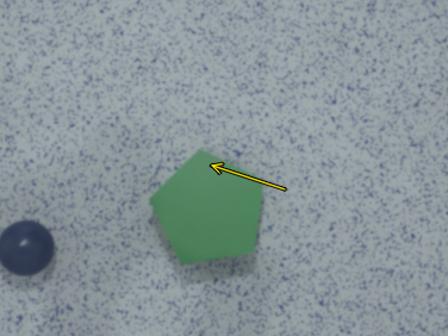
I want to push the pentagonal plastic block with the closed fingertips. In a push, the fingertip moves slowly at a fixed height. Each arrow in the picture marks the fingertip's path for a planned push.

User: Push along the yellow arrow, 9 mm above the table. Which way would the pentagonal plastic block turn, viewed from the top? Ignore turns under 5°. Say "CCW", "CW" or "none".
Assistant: CCW
